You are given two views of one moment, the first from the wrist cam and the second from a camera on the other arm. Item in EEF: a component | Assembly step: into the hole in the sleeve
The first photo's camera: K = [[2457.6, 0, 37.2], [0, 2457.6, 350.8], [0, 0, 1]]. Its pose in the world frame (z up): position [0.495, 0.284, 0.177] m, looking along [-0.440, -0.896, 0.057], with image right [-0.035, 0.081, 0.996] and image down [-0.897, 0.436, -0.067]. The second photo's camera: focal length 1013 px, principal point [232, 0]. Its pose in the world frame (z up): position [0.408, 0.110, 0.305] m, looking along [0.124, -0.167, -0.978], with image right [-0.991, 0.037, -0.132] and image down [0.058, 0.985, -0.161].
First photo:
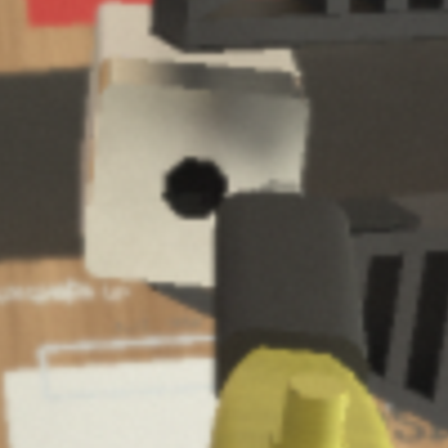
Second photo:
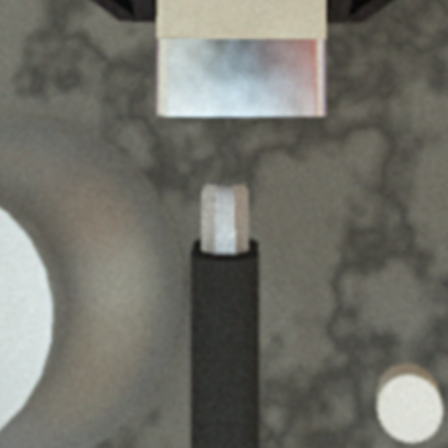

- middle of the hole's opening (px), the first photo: [195, 188]
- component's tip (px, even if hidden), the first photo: [278, 204]
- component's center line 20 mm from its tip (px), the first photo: [285, 302]
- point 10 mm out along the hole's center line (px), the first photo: [202, 232]
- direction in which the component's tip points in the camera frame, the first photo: [0.07, -0.39, 0.92]
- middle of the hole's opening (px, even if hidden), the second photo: [241, 112]
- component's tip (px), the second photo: [225, 182]
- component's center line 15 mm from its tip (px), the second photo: [225, 338]
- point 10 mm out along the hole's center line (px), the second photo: [240, 211]
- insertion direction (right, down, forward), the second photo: [0.00, -1.00, 0.08]
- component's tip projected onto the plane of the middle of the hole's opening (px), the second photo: [225, 115]
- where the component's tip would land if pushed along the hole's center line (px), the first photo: [271, 177]
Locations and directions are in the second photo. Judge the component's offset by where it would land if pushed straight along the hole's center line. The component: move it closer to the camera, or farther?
Farther
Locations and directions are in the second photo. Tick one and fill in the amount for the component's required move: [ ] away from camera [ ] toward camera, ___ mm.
Away from camera, 5.9 mm
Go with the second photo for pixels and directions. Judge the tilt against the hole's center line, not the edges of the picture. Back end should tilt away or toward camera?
toward
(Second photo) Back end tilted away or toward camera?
away
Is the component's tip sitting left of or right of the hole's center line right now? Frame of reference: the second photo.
left
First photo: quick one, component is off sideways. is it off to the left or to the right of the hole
to the right
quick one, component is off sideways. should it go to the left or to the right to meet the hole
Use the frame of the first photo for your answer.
to the left
